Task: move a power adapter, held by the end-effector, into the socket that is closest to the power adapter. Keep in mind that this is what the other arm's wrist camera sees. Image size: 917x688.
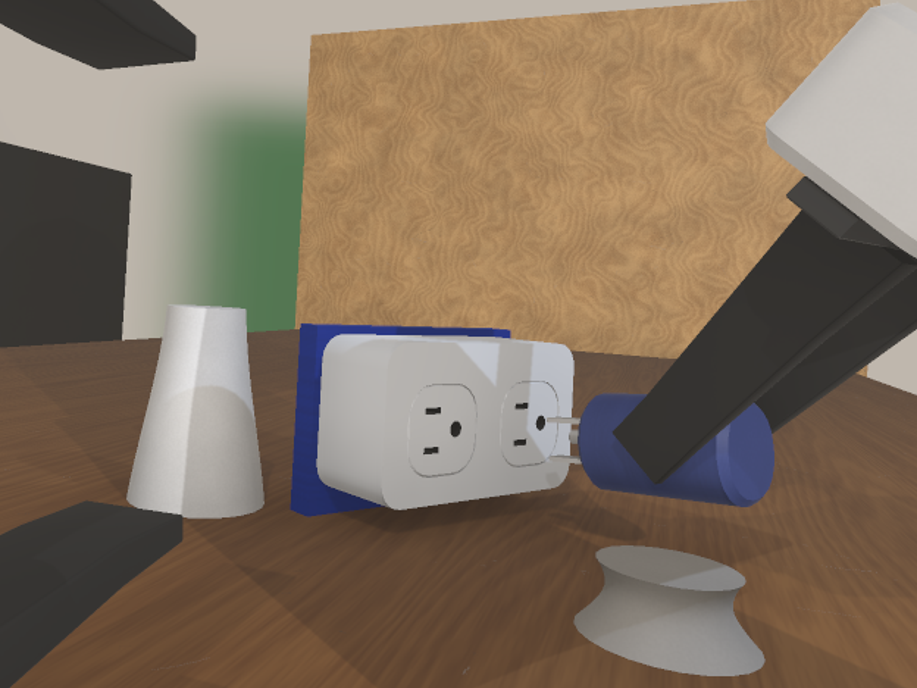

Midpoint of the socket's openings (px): (530, 423)
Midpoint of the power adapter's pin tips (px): (561, 437)
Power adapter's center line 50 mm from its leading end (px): (710, 448)
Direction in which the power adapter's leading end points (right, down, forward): [-0.59, 0.10, 0.80]
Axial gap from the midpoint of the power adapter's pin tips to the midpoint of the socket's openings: 13.1 mm
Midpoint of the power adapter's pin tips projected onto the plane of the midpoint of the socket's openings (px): (529, 431)
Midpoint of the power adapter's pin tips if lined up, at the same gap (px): (562, 430)

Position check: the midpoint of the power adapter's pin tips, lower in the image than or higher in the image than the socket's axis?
Lower

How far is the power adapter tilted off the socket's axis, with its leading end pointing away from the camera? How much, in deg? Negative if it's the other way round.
0

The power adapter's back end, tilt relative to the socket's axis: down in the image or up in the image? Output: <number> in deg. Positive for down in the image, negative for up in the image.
-6

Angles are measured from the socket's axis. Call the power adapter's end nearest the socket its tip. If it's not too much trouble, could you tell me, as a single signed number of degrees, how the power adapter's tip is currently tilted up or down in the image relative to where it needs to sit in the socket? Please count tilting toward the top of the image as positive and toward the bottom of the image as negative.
-6°
